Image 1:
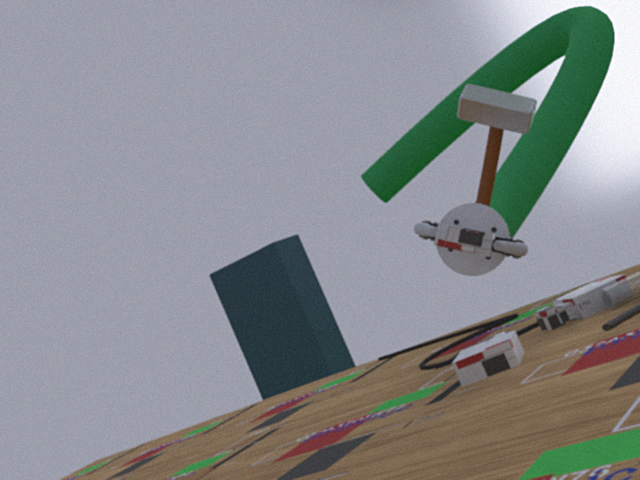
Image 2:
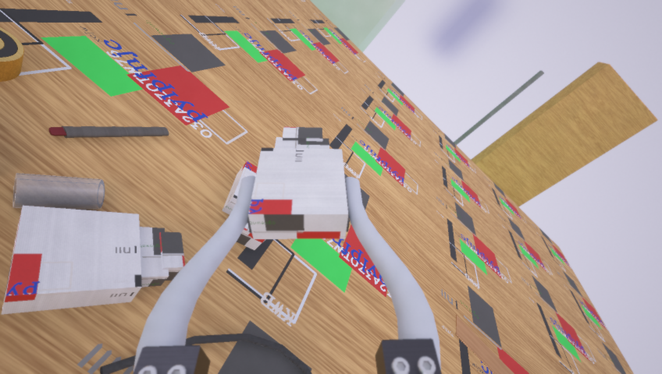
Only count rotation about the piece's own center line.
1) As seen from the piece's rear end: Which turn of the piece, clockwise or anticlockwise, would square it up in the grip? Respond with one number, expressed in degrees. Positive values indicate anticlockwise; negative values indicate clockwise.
0

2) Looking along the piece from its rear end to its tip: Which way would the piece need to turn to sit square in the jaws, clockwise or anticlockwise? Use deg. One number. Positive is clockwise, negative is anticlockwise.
0

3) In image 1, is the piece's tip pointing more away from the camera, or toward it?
Toward
